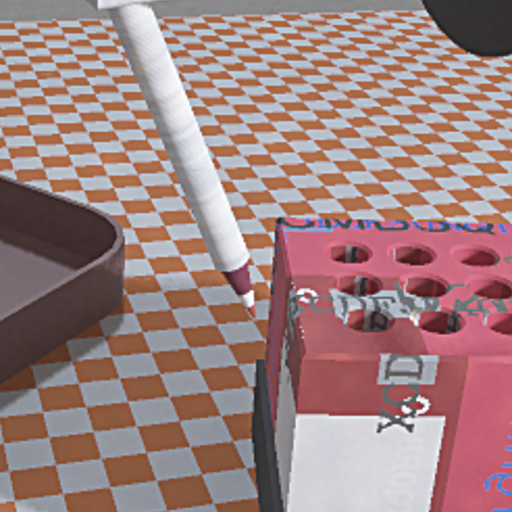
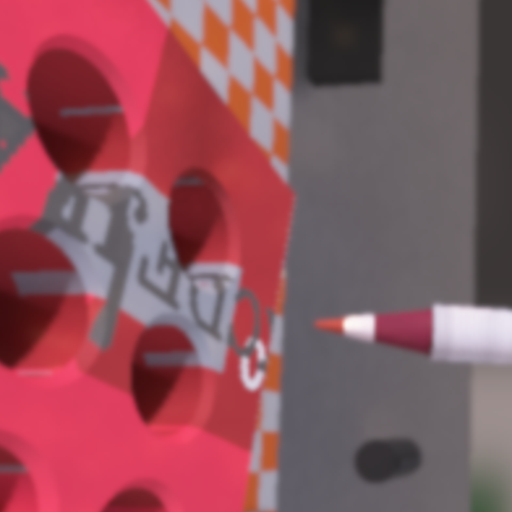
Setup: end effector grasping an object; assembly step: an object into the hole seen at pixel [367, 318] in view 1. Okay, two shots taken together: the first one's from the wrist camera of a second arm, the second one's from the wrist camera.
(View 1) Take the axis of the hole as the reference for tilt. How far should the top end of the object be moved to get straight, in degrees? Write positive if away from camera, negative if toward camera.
+8°

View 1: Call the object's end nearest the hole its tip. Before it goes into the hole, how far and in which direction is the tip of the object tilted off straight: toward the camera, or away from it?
8° away from the camera

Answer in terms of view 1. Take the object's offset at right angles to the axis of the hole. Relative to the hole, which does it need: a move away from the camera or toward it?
away

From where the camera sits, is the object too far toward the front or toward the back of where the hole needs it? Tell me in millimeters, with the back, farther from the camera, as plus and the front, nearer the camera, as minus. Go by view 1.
-5.5 mm

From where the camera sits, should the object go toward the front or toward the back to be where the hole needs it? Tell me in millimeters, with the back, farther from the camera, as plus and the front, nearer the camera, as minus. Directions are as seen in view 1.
+5.5 mm

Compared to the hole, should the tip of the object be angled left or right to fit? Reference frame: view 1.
Left.

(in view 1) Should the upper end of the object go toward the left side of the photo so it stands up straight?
No

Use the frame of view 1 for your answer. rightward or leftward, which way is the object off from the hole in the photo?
leftward

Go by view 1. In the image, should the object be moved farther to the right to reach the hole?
Yes

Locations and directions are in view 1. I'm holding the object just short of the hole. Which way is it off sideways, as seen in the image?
Left.
